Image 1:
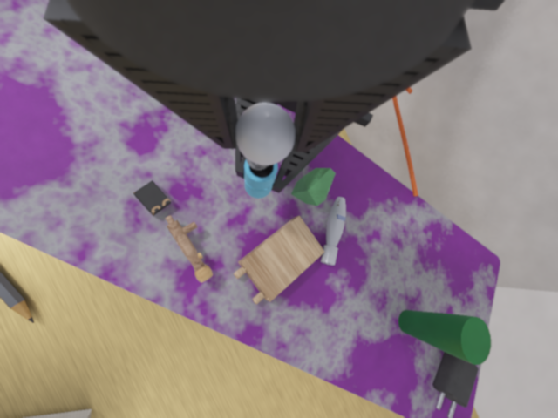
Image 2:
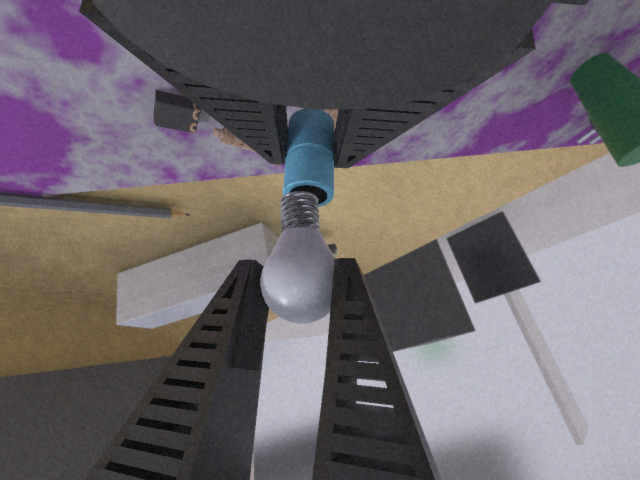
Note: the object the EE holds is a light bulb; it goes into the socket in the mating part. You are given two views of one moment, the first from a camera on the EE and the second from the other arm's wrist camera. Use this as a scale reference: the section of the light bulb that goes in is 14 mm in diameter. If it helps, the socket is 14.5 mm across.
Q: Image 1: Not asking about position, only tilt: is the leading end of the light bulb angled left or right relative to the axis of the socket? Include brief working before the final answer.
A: Leading end at x=258, y=158
30 mm back along its center line: x=265, y=135
If it were straight, that would be at x=261, y=131
The difference has a component of 4.6 px right
At about 2.19 px/mm, that's 4.6 / 2.19 = 2.1 mm
Its rear end leans asin(2.1 / 30) = 4° that way, so its leading end points left
Final answer: left

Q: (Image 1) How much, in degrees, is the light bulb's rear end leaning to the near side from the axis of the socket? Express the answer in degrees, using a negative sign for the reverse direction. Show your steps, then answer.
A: Leading end at x=258, y=158
30 mm back along its center line: x=265, y=135
If it were straight, that would be at x=261, y=131
The difference has a component of 3.3 px to the near side
At about 1.96 px/mm, that's 3.3 / 1.96 = 1.7 mm
Its rear end leans asin(1.7 / 30) = 3° that way, so its leading end points to the far side
Final answer: +3

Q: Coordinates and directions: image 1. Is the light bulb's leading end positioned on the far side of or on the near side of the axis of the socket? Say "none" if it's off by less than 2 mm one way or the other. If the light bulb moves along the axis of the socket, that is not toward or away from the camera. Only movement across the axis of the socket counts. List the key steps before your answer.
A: Image 1: leading end at x=258, y=158, socket at x=261, y=166
Image 2: leading end at x=299, y=199, socket at x=308, y=195
Let g be the gap along the axis, d the offset away from image 1's camera, and s the offset to the right in image 1
s ≈ -2.5 mm
In image 1 it looks 3.8 mm out along the axis: 0.39 g + 0.92 d + 0.02 s = 3.8
In image 2 it looks 1.5 mm out along the axis: 0.86 g - 0.5 d - 0.13 s = 1.5
Solving: g = 3.0 mm, d = 2.9 mm
Final answer: far side

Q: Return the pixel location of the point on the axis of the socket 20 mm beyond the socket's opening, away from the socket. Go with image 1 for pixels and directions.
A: x=263, y=150

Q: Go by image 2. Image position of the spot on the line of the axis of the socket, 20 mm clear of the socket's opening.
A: x=306, y=245

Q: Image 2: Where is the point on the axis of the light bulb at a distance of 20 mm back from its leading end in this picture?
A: x=301, y=251

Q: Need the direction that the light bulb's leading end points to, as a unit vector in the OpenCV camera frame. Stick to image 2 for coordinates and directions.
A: [-0.06, -0.94, 0.34]

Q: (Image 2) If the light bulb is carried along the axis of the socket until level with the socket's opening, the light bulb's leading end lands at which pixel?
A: x=299, y=192

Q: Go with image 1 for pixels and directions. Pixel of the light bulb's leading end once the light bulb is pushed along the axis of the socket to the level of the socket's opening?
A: x=257, y=160

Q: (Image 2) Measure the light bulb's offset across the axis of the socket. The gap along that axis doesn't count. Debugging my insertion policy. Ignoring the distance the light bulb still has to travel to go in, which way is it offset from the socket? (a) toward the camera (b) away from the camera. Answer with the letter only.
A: a

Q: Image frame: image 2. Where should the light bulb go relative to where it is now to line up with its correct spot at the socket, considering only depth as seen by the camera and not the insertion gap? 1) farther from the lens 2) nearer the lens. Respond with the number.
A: 1
